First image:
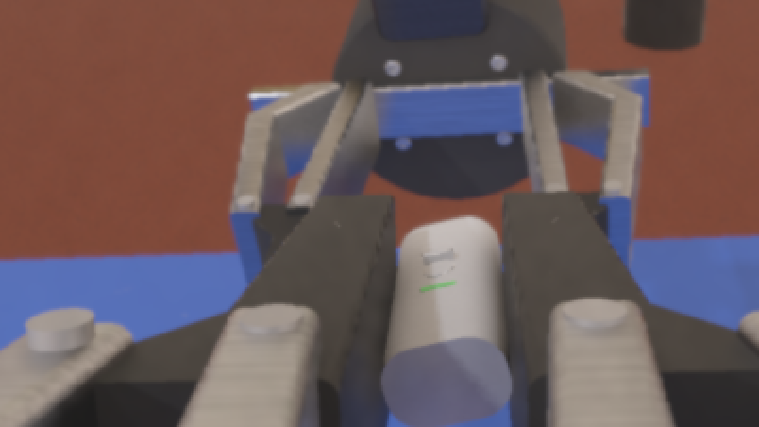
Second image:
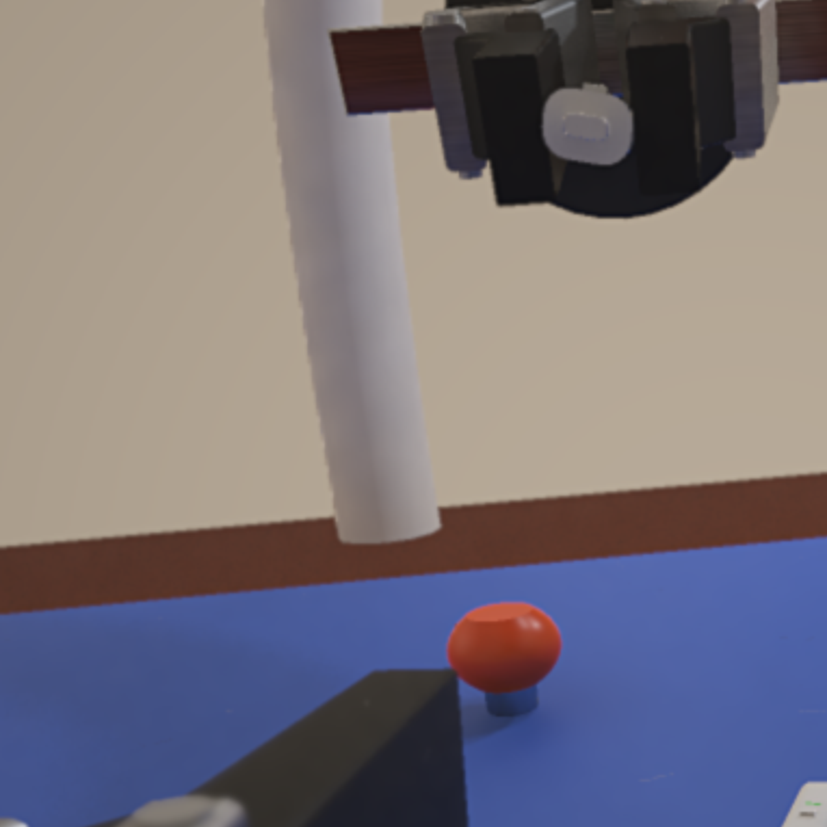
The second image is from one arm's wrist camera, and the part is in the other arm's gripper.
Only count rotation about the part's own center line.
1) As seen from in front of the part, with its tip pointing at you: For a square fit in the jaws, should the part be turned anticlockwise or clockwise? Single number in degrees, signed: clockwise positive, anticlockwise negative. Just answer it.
-12.5
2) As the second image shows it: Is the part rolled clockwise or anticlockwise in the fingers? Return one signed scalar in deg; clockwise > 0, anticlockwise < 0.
12.5
